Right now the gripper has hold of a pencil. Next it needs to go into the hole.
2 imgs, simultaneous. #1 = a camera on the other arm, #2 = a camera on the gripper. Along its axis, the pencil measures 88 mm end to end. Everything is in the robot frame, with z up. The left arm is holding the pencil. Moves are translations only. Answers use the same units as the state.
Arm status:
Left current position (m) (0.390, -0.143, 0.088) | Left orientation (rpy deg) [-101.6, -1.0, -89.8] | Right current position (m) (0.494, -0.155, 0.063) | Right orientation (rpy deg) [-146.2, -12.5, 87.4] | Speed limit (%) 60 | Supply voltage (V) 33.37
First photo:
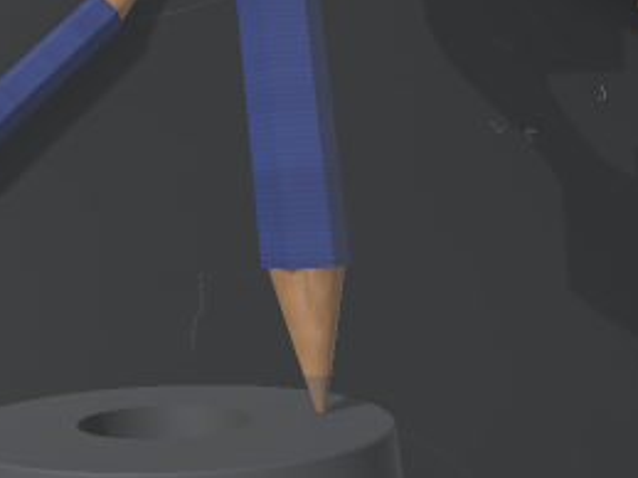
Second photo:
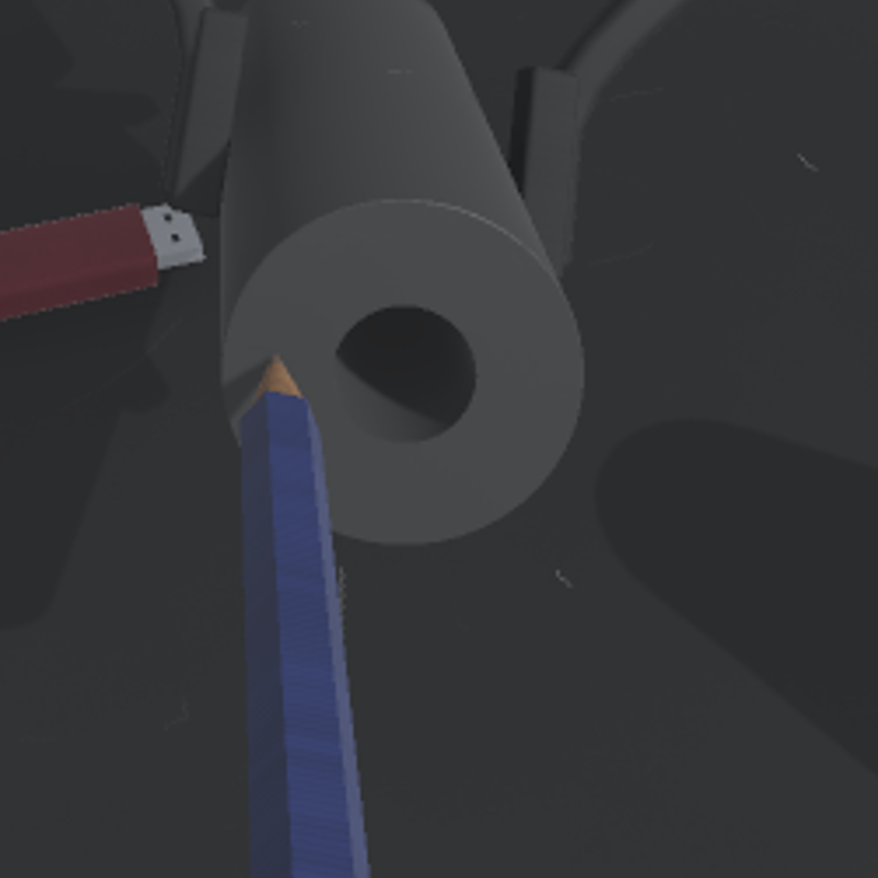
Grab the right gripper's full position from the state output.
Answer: (0.494, -0.155, 0.063)
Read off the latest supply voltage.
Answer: 33.37 V
